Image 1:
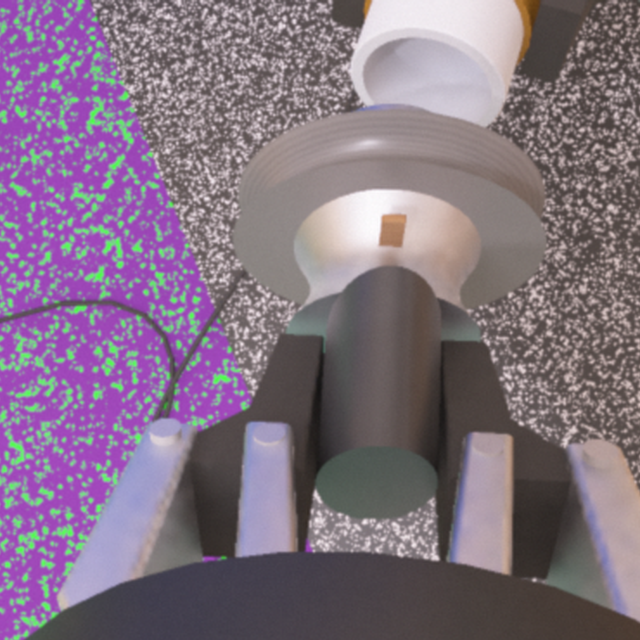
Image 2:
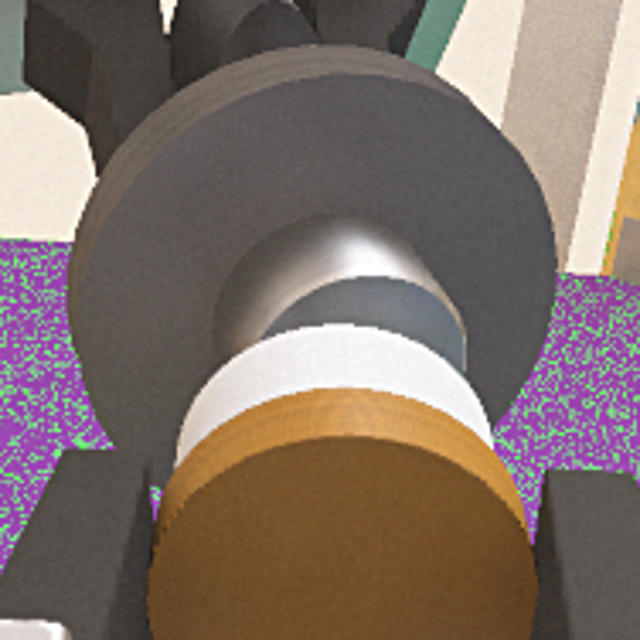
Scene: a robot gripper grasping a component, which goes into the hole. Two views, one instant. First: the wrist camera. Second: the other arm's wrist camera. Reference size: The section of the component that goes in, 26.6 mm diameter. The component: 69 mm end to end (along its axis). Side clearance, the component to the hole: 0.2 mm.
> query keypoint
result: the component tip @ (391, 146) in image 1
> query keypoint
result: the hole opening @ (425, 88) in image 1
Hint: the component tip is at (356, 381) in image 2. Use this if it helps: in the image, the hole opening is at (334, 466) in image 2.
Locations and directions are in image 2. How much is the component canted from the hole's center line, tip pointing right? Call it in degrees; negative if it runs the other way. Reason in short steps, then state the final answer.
Tip at (356, 381)
50 mm back along its center line: (255, 201)
If it were straight, that would be at (341, 205)
The difference has a component of 85.1 px left
At about 7.39 px/mm, that's 85.1 / 7.39 = 11.5 mm
Its tail end leans asin(11.5 / 50) = 13° that way, so its tip points right
Answer: 13
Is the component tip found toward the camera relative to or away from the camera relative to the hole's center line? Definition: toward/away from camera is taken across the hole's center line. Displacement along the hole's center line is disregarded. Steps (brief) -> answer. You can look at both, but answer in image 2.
Image 2: tip at (356, 381), hole at (334, 466)
Image 1: tip at (391, 146), hole at (425, 88)
Let g be the gap along the axis, d the offset away from image 2's camera, and s the offset to the right in image 2
s ≈ 2.9 mm
In image 2 it looks 9.3 mm out along the axis: 0.52 g - 0.85 d + 0.02 s = 9.3
In image 1 it looks 12.0 mm out along the axis: 0.78 g + 0.62 d = 12.0
Solving: g = 16.2 mm, d = -1.0 mm
Answer: toward
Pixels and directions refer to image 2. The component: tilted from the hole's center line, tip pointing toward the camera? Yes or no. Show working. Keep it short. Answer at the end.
Tip at (356, 381)
50 mm back along its center line: (255, 201)
If it were straight, that would be at (341, 205)
The difference has a component of 16.4 px toward the camera
At about 7.07 px/mm, that's 16.4 / 7.07 = 2.3 mm
Its tail end leans asin(2.3 / 50) = 3° that way, so its tip points away from the camera
Answer: no
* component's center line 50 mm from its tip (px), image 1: (379, 384)
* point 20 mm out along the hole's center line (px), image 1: (398, 170)
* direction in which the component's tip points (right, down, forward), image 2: [0.21, 0.60, -0.77]
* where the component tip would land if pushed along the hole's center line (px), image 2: (362, 456)
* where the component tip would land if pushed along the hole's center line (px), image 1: (412, 80)
